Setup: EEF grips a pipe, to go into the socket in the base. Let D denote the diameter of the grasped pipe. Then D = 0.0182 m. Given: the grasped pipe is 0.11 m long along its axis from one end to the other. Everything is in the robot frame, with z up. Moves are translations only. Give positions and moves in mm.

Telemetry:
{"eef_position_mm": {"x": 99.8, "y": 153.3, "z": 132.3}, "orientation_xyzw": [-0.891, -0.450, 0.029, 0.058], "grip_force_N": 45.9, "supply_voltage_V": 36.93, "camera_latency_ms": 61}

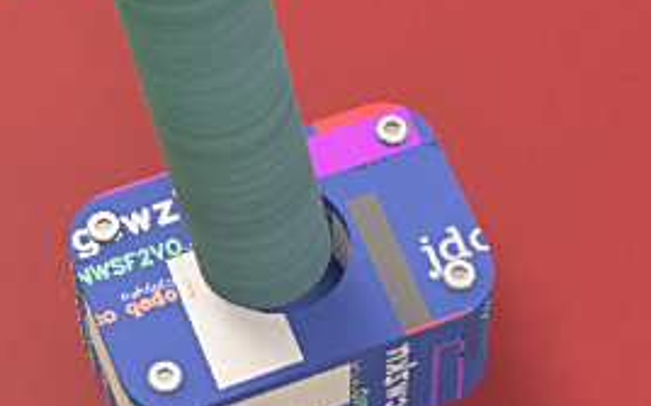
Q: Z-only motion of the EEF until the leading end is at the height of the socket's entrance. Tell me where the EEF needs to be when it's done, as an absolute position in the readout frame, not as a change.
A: {"x": 99.8, "y": 153.3, "z": 126.7}
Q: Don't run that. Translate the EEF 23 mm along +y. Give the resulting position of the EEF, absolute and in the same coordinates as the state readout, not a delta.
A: {"x": 99.8, "y": 176.3, "z": 132.3}
